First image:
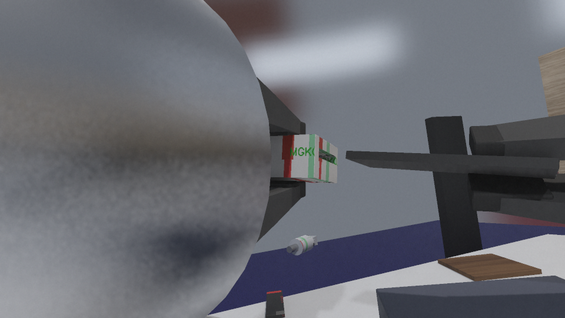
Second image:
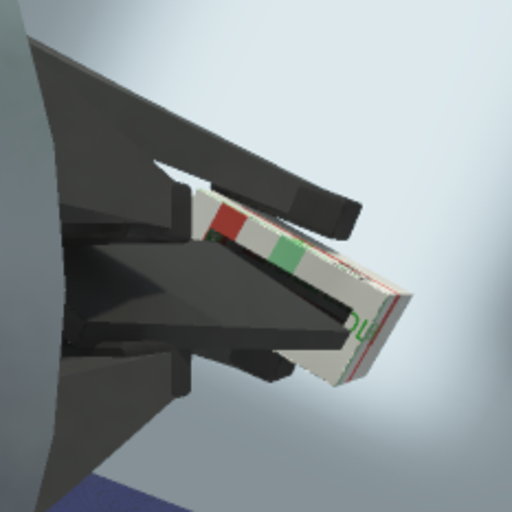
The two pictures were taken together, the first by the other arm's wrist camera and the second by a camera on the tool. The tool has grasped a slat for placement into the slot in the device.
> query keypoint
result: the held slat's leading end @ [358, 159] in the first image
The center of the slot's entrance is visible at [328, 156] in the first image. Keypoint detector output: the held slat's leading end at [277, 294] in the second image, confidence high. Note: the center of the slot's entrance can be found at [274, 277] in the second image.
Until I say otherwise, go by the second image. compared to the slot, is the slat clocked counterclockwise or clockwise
clockwise

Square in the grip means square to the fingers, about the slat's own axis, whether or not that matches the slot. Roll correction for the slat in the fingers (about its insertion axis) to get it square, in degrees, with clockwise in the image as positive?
-31°

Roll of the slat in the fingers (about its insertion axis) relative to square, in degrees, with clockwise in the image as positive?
31°
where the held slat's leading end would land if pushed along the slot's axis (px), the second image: [296, 294]
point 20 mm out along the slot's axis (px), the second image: [246, 276]
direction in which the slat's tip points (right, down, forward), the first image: [-0.81, -0.05, 0.59]

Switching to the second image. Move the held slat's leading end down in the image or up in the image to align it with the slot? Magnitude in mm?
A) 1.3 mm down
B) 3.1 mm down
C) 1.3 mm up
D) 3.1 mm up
D
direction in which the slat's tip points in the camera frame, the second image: [0.57, 0.02, 0.82]

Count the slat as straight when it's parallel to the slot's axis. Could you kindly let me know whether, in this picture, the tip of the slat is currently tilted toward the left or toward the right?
The tip is tilted toward the right.

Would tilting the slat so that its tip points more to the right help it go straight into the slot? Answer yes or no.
no
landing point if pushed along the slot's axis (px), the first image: [330, 159]

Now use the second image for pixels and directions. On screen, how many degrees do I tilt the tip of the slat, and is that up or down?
2°, up
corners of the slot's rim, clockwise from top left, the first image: [319, 147], [335, 156], [335, 164], [318, 157]
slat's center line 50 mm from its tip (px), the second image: [114, 280]

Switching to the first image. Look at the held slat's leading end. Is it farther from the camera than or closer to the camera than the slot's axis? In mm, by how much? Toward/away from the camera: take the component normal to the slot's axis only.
farther, 4.8 mm

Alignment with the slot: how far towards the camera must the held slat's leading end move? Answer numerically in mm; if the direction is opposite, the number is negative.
4.8
